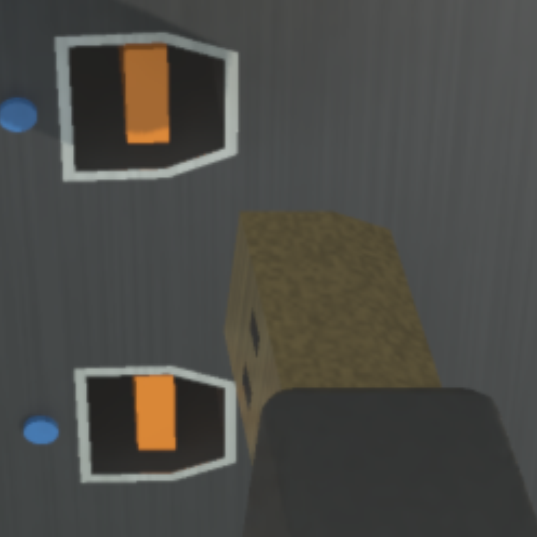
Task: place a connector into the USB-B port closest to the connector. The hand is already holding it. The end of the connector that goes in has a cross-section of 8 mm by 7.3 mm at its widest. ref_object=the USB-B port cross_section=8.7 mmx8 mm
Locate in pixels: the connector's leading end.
(305,268)
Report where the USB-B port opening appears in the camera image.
(148,107)
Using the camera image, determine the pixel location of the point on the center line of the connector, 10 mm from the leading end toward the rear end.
(351,436)
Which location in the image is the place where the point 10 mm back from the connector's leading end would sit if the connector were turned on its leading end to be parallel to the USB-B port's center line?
(339,438)
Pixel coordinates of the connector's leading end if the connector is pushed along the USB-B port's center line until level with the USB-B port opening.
(281,141)
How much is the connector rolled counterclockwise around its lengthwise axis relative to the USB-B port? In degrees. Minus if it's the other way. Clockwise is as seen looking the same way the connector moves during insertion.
-5.4
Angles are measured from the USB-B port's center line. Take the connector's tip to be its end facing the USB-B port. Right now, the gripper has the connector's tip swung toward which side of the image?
Left
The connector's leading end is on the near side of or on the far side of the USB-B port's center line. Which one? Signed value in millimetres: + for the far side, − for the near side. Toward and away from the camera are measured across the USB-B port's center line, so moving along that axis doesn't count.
3.5
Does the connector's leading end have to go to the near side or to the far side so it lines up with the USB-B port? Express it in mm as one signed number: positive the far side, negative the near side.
-3.5
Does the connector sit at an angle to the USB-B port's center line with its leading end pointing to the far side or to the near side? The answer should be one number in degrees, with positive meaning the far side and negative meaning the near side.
0.3
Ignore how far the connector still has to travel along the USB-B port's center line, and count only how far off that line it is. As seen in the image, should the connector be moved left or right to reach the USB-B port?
Left
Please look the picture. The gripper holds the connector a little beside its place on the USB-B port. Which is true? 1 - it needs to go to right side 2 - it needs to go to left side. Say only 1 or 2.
2
